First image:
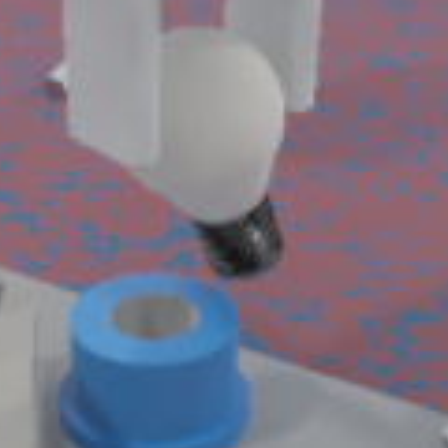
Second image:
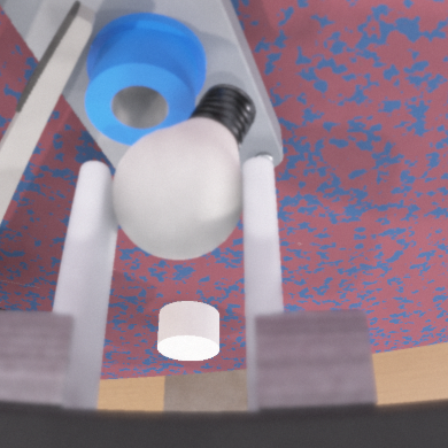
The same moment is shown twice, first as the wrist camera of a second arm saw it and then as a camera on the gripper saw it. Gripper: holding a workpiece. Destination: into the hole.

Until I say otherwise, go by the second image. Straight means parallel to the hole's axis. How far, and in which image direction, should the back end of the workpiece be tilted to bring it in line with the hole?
21° to the right
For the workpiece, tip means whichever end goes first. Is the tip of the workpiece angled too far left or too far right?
Too far right
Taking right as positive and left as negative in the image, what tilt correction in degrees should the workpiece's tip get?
-21°
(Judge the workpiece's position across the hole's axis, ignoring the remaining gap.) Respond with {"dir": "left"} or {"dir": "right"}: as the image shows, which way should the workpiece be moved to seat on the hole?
{"dir": "left"}
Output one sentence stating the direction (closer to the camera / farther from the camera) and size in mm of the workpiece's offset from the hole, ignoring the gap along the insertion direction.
The workpiece is 4.4 mm closer to the camera.
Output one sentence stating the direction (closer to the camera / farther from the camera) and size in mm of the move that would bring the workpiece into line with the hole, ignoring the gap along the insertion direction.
Move it 4.4 mm farther from the camera.
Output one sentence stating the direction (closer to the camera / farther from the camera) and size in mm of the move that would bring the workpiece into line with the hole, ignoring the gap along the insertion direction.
Move it 4.4 mm farther from the camera.
